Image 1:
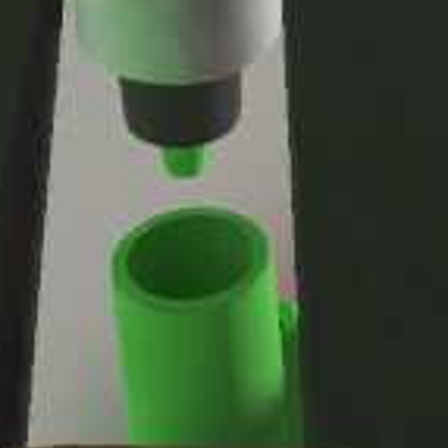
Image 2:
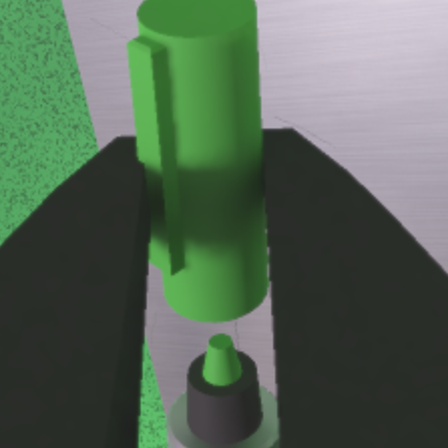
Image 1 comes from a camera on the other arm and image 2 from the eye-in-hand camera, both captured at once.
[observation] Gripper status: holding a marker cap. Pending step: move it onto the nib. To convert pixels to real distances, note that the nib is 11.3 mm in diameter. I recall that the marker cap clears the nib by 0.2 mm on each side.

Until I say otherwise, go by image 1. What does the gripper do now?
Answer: Swing the marker cap's tail end 3.0° to the left, pivoting on its leading end. Then push it straight on.
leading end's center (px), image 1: [190, 256]
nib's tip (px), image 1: [184, 166]
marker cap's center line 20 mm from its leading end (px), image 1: [210, 438]
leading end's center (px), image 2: [216, 287]
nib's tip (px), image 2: [220, 341]
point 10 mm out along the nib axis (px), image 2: [217, 284]
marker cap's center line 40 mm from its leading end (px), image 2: [198, 36]
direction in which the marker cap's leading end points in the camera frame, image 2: [0.04, 0.89, 0.45]
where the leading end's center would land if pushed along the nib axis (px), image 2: [219, 341]
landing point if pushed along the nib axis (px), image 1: [186, 166]
